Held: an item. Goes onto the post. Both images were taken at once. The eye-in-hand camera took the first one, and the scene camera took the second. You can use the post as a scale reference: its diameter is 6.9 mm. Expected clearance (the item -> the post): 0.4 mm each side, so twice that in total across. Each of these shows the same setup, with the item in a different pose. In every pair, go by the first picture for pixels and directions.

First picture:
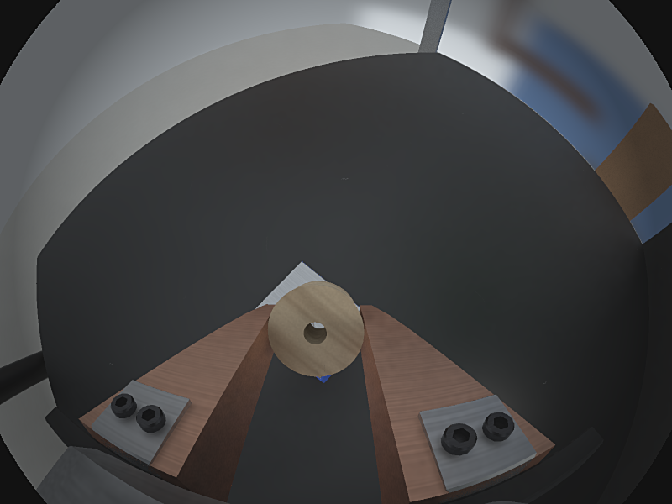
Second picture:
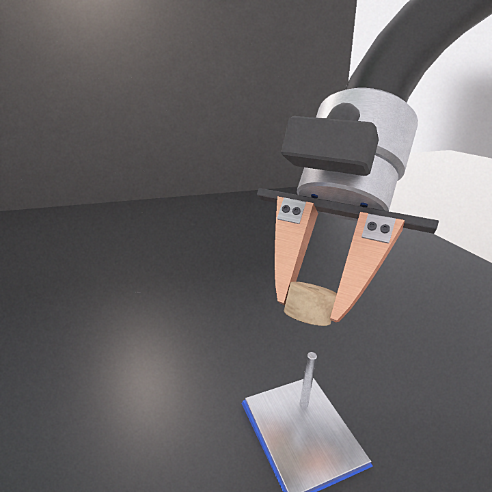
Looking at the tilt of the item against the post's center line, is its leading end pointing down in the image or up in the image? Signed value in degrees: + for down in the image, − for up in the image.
-26
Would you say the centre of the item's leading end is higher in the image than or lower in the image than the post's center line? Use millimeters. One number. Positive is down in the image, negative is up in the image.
3.6
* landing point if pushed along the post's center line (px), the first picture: (323, 331)
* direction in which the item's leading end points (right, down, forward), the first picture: [0.00, 0.02, 1.00]
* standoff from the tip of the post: 29.0 mm

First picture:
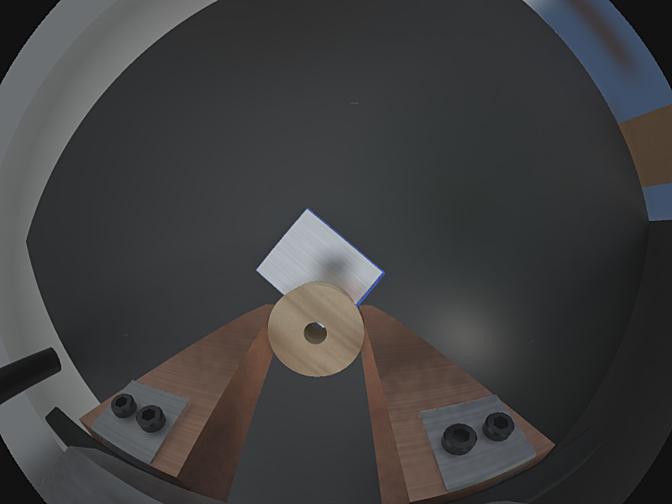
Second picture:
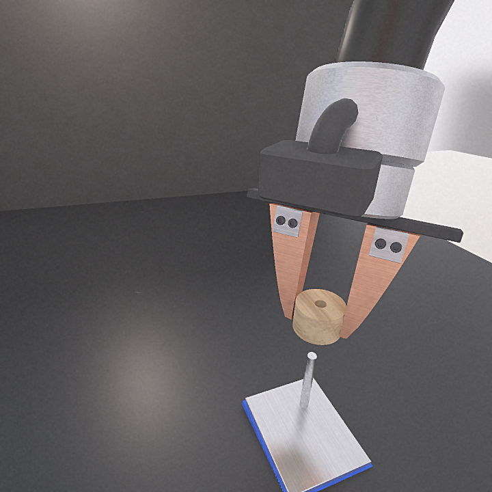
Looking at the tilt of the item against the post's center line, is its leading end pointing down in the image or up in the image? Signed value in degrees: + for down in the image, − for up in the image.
0
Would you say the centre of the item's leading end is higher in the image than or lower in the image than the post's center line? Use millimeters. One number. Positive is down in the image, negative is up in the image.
0.0
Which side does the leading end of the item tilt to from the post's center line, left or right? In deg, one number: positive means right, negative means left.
0
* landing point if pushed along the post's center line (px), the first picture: (322, 308)
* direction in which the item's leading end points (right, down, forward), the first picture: [0.00, 0.02, 1.00]
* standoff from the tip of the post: 26.0 mm

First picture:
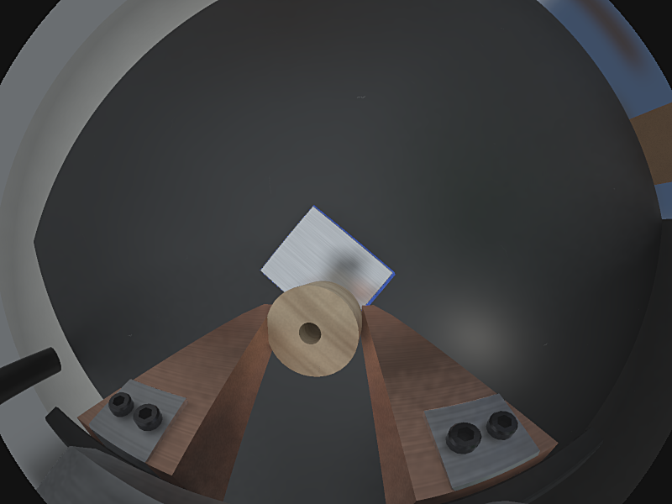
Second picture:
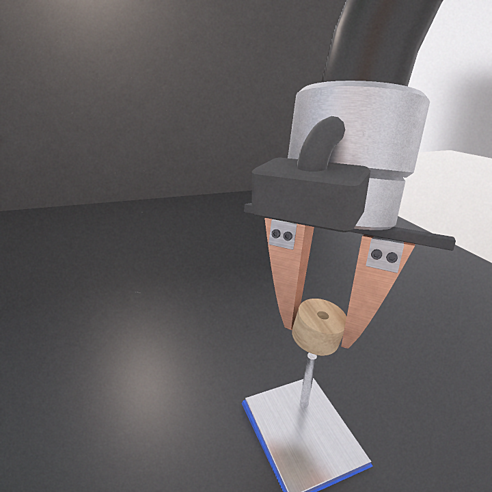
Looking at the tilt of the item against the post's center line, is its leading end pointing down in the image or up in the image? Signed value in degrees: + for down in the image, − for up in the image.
0
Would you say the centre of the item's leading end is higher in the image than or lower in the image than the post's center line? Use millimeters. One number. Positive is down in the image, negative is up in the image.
-0.3
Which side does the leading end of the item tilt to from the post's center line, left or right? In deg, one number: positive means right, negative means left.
8
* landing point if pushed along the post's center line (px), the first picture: (327, 311)
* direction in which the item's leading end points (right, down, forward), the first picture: [0.18, 0.01, 0.98]
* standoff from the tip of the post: 18.0 mm
